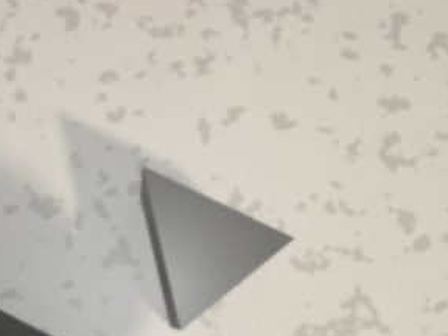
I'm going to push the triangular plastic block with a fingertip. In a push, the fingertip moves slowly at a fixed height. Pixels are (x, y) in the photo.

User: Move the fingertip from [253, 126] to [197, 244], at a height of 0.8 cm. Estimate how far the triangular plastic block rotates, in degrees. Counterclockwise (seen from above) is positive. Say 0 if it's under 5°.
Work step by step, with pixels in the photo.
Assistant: In the photo, it goes mostly down.
The center of mass is at [197, 251]. Projected to the push's height, it's at [192, 256].
The push's line passes through the center of mass.
Pushing down, through the center of mass, slides it with almost no turn.
Answer: 0
